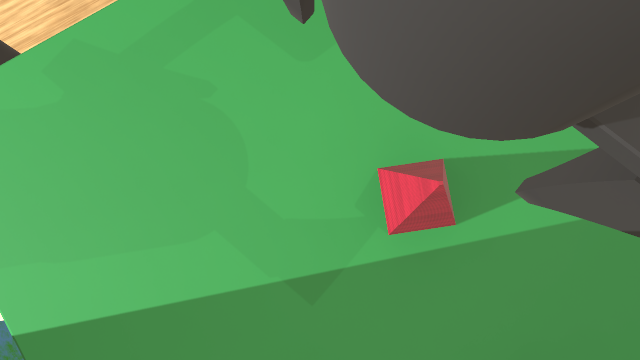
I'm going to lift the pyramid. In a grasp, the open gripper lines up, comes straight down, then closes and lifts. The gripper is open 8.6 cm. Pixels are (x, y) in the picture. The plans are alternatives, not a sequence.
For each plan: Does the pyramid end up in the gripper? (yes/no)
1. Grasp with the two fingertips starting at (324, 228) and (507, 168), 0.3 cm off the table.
yes
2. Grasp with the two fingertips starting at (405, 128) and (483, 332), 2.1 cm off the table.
yes
